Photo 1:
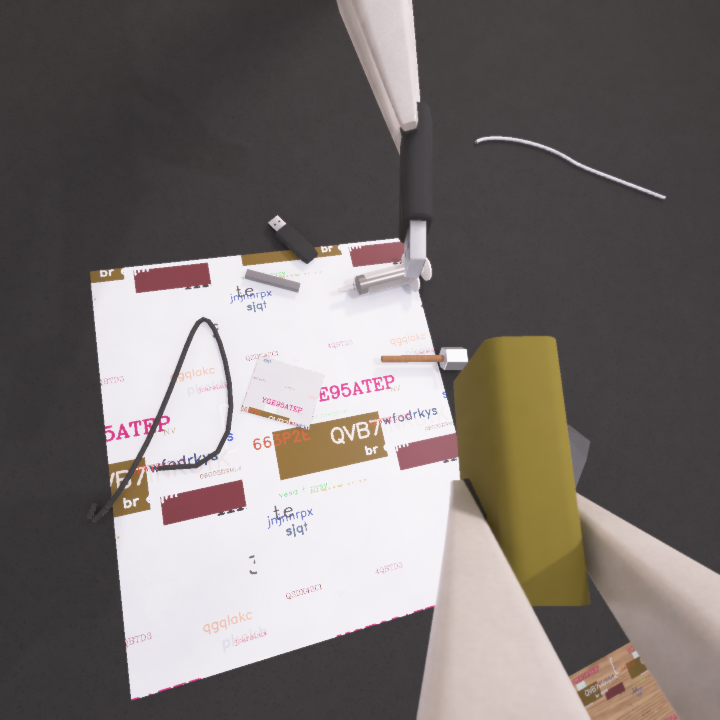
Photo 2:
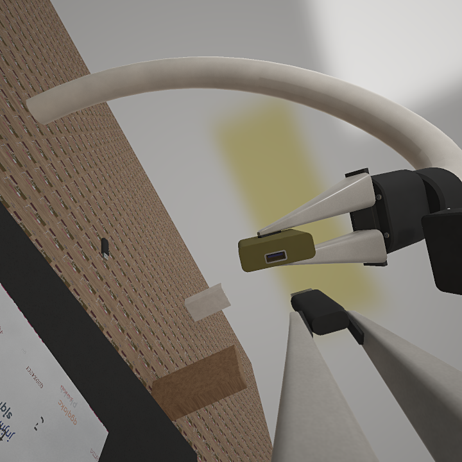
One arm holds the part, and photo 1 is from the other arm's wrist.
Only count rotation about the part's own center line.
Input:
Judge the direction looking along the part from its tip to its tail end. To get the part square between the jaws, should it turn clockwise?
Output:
no
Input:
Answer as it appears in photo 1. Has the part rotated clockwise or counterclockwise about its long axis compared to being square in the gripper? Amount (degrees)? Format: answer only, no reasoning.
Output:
15 degrees clockwise
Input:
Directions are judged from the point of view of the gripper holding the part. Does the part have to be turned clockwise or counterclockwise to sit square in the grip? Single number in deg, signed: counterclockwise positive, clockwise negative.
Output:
-15
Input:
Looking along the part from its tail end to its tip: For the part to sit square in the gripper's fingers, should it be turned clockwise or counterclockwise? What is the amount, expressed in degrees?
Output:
15 degrees clockwise
